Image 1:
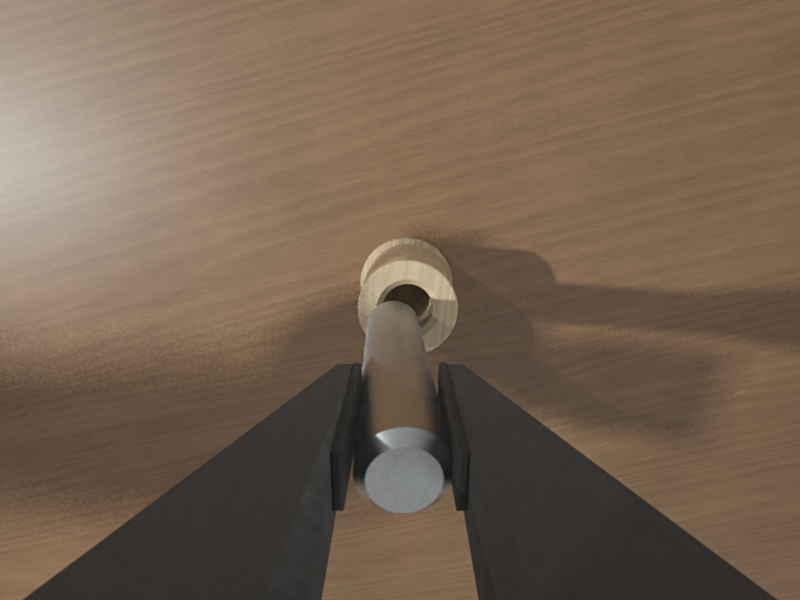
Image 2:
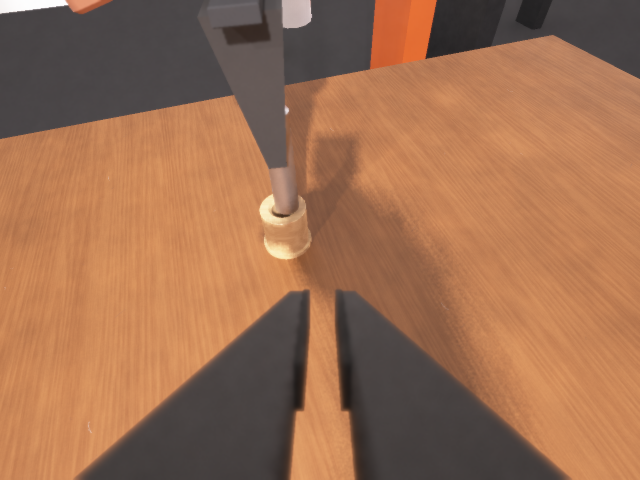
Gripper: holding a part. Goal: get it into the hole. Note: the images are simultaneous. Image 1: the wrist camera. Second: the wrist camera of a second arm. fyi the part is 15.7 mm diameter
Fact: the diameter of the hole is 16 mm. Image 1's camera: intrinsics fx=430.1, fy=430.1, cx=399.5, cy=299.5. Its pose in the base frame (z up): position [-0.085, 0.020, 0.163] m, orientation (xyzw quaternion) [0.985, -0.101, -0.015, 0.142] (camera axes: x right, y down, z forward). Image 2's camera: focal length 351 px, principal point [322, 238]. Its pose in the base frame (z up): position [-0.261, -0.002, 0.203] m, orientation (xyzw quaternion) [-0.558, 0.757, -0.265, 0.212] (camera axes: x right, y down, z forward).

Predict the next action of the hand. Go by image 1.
Swing the part's tail end 2° left, pivoting on its tip. Shift the part 5 mm right and 3 mm towards the camera. Then guide it straight in.
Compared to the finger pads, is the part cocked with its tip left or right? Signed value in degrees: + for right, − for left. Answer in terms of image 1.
-2
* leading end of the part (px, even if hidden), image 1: [392, 323]
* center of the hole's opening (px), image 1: [407, 310]
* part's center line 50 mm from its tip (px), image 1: [399, 409]
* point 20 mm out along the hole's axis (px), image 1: [409, 332]
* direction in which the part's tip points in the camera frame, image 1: [-0.04, -0.28, 0.96]
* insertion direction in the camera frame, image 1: [0.00, -0.28, 0.96]
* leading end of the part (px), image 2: [287, 208]
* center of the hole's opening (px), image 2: [282, 207]
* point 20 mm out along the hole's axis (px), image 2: [279, 184]
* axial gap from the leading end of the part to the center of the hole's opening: 3 mm
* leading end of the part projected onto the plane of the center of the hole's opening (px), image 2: [287, 211]
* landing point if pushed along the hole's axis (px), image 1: [393, 320]
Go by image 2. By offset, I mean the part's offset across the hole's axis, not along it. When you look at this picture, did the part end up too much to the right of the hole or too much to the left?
right
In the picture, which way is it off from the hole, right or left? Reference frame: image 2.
right
